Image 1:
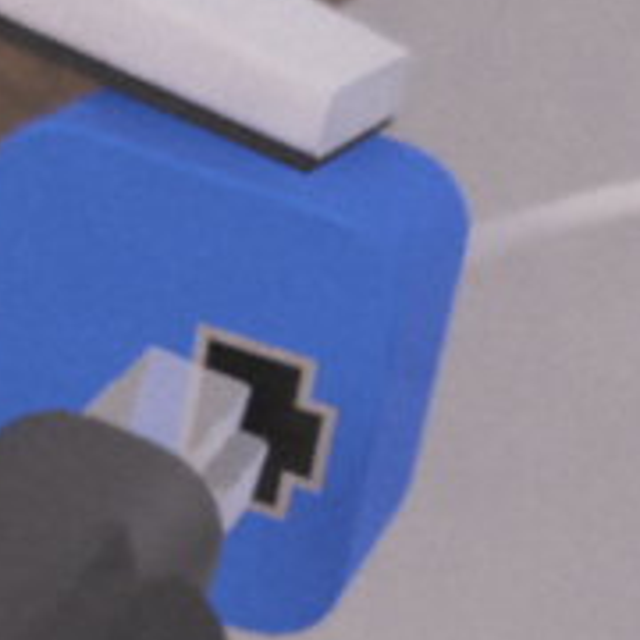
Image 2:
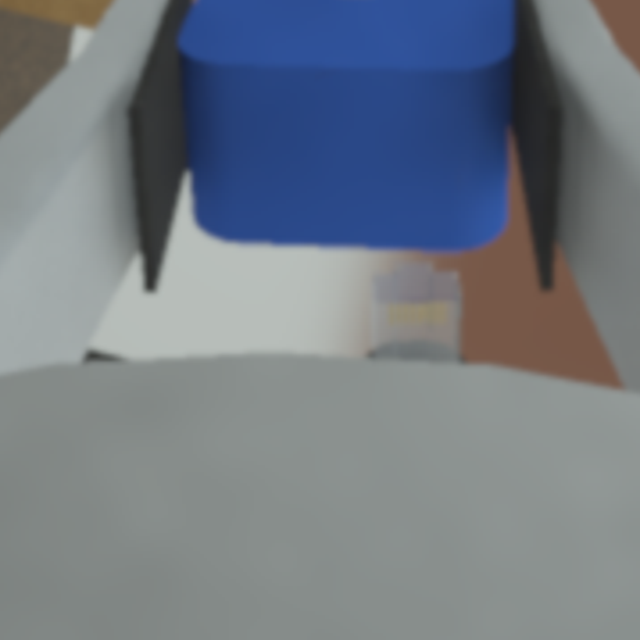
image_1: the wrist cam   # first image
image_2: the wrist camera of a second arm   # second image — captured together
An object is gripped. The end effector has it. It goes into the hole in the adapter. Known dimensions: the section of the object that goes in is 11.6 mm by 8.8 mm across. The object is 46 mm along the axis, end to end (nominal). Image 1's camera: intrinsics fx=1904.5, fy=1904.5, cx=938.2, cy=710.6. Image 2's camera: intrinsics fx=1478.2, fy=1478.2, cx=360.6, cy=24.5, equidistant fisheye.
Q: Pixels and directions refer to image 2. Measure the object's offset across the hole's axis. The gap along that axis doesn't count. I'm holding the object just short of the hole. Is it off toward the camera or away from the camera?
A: It's off away from the camera.
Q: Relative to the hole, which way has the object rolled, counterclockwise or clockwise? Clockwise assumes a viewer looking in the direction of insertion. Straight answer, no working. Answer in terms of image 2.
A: Clockwise
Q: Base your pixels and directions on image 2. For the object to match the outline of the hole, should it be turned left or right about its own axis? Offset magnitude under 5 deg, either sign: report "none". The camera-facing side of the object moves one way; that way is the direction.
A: Left
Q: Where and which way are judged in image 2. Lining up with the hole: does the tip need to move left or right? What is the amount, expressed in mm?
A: Left, 7.4 mm
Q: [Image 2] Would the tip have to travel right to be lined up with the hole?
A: No
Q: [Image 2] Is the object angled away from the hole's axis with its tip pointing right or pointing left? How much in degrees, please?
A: 0 deg
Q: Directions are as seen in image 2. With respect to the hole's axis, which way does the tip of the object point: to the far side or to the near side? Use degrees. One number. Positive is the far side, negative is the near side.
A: -1
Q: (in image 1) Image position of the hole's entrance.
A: [243, 424]
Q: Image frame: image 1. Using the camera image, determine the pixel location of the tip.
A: [180, 439]
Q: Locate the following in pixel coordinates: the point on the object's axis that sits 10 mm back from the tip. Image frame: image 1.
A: [127, 497]
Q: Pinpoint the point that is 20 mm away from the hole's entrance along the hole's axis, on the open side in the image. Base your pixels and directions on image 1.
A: [150, 523]
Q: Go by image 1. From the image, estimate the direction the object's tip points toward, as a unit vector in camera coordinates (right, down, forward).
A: [-0.01, -0.49, 0.87]
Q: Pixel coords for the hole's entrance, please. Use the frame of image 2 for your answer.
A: [358, 155]
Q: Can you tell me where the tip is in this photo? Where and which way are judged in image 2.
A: [416, 285]
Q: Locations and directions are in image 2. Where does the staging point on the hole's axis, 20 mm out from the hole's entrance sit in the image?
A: [361, 284]
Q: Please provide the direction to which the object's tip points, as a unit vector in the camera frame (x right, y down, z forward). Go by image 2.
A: [-0.01, -0.89, -0.45]
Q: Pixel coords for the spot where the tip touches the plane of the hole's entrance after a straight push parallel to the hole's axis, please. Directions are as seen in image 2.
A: [416, 152]
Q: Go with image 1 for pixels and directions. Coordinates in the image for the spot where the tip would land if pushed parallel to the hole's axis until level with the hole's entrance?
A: [274, 344]
